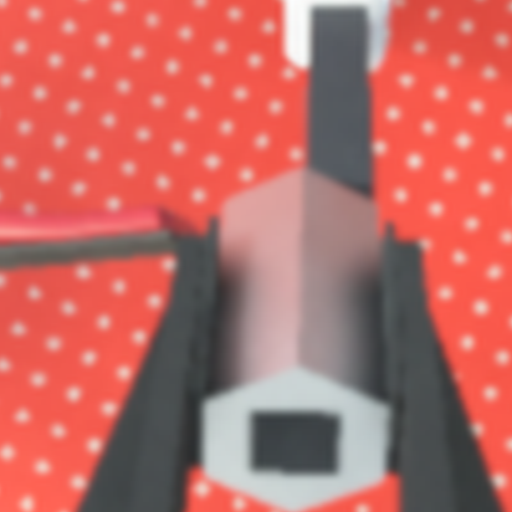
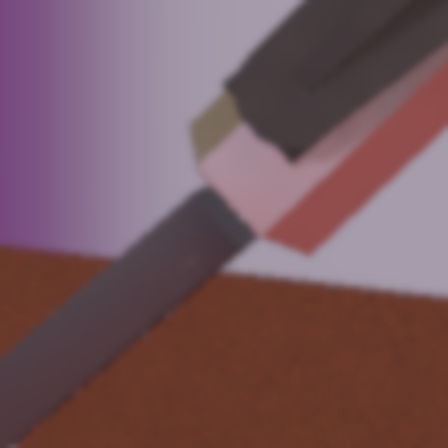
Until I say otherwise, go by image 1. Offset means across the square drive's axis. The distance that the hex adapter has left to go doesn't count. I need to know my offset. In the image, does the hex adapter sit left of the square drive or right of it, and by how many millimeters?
Left of it, 4.9 mm
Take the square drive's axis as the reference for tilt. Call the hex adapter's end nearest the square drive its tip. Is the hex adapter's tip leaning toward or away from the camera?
It's leaning away from the camera.
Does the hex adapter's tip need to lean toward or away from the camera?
It needs to lean toward the camera.
